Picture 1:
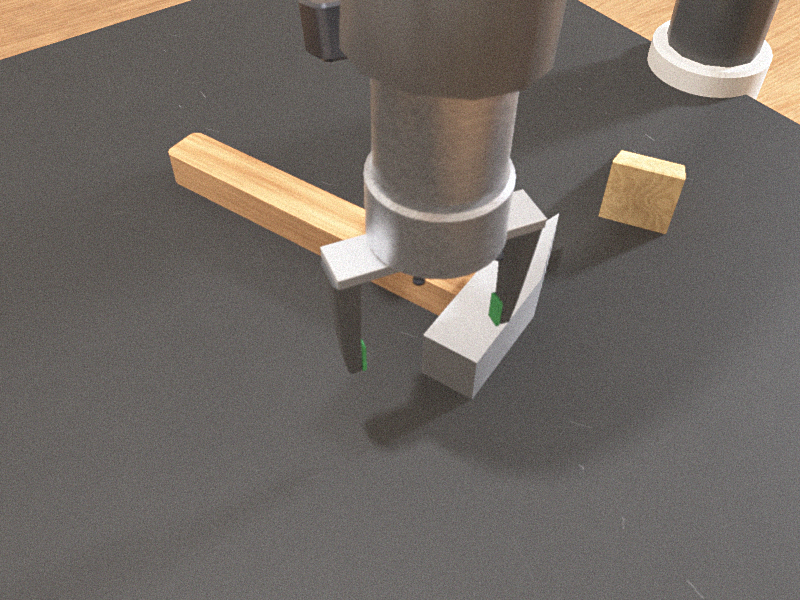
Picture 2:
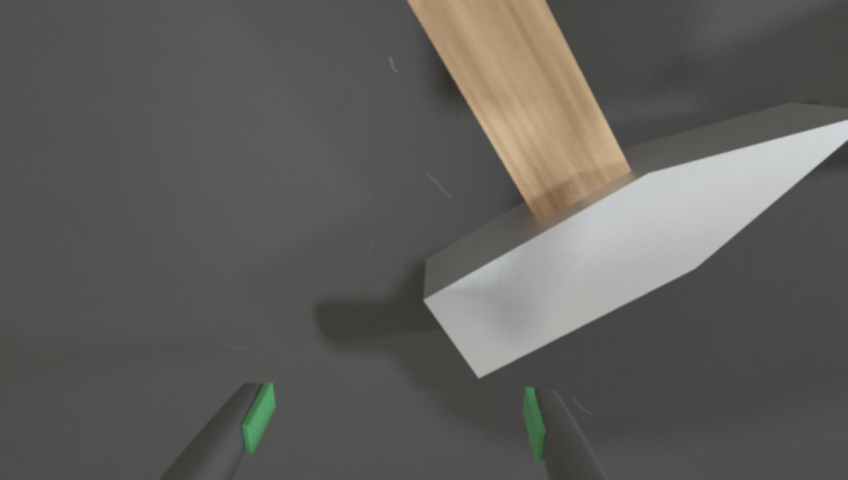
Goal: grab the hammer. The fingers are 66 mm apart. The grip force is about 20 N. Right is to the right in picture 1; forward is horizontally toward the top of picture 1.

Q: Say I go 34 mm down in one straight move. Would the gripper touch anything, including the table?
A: Yes
